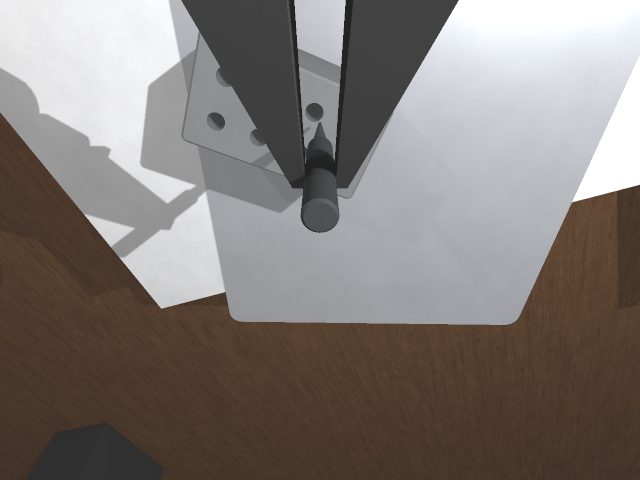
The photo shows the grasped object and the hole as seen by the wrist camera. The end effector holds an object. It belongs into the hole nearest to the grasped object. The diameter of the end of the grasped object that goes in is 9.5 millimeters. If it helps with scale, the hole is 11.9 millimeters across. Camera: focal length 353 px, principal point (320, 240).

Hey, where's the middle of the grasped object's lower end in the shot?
(319, 123)
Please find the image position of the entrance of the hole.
(314, 112)
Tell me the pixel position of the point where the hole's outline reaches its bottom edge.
(314, 121)
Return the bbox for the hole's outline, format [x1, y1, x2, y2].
[305, 102, 323, 121]
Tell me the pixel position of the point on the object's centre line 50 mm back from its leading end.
(319, 147)
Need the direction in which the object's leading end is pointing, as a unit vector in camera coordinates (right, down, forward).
[0.00, -0.52, 0.85]
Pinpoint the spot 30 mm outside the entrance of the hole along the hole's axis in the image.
(313, 126)
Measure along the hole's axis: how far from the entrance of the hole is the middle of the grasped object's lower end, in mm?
Can't tell exactly when looking along the axis: probably 0 to 12 mm. A side view would settle it.
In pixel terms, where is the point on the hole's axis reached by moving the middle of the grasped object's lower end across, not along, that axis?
(314, 116)
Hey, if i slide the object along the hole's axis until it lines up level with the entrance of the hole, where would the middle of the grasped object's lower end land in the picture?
(320, 119)
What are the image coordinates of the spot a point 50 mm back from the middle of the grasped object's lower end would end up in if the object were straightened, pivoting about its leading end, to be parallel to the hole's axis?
(319, 151)
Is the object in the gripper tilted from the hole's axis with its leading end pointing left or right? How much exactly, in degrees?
Left, 1°
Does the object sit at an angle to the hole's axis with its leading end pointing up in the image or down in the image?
Down
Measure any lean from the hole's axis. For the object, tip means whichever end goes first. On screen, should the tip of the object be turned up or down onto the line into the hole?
up
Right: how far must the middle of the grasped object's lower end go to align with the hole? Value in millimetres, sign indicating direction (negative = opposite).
-3.7
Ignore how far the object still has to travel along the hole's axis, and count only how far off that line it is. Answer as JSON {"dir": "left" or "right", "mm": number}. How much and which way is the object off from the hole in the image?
{"dir": "right", "mm": 3.7}
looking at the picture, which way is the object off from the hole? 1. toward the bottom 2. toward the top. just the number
1
